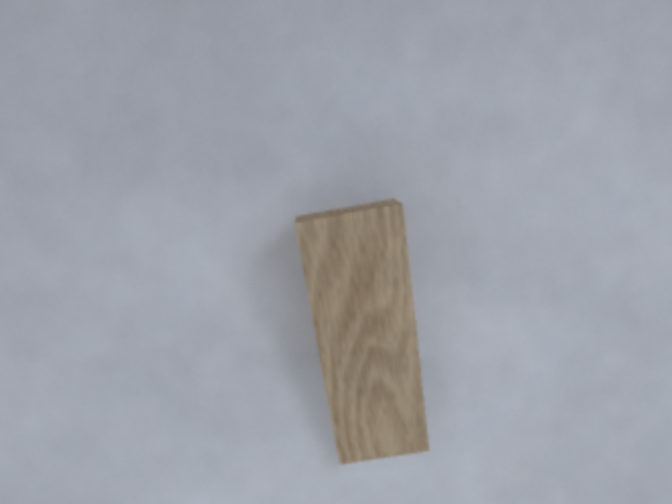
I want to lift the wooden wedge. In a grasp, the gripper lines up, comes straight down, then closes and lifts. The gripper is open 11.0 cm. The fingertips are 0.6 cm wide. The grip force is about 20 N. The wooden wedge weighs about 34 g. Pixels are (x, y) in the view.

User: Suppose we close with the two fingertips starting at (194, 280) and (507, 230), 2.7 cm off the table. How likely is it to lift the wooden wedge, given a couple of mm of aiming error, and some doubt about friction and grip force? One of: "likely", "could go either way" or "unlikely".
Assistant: unlikely
